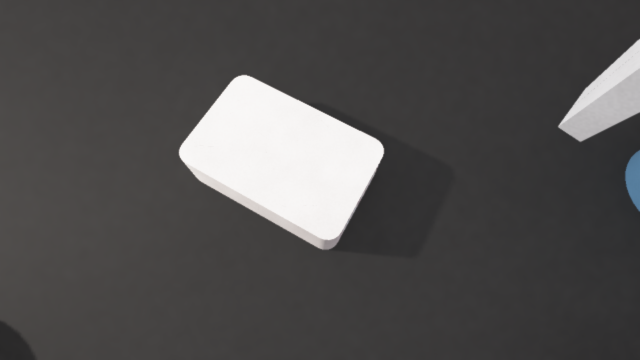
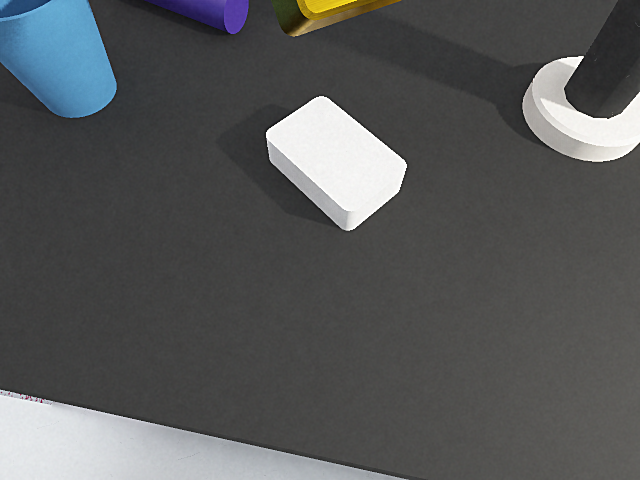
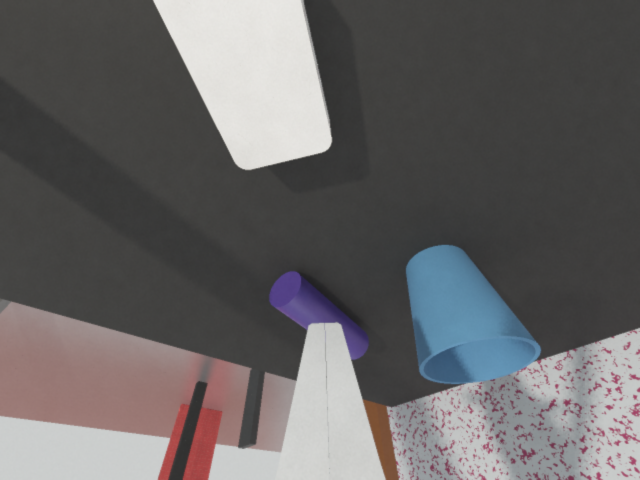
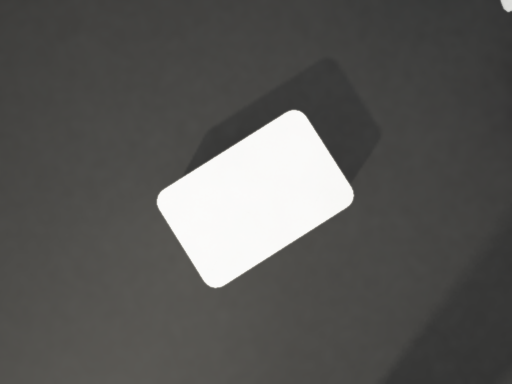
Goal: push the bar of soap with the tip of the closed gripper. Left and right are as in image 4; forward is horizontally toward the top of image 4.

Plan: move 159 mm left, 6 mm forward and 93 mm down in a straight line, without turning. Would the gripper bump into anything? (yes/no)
no
